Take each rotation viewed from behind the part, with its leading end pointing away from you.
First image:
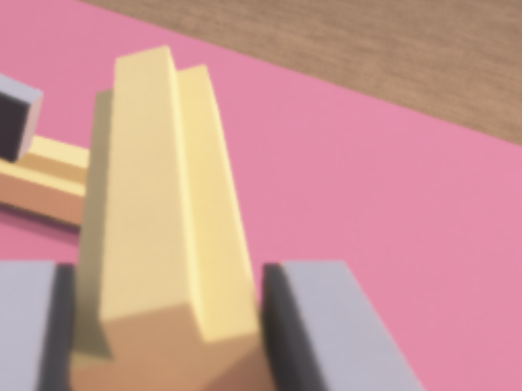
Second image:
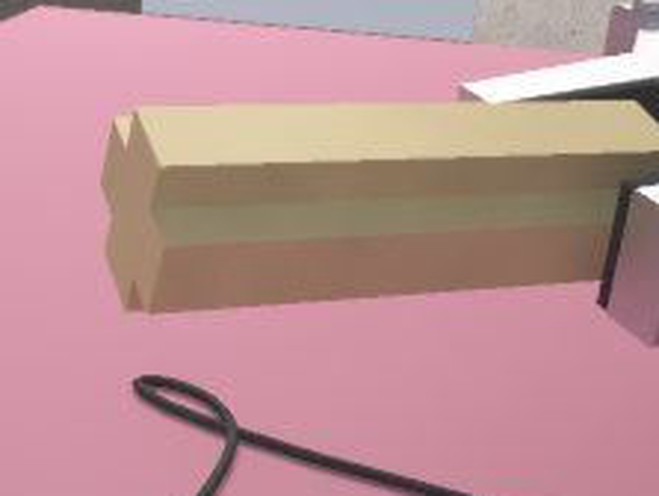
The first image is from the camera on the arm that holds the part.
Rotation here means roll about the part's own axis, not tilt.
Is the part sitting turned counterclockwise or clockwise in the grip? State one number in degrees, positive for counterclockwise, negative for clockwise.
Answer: 16
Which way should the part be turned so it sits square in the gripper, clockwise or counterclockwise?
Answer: clockwise
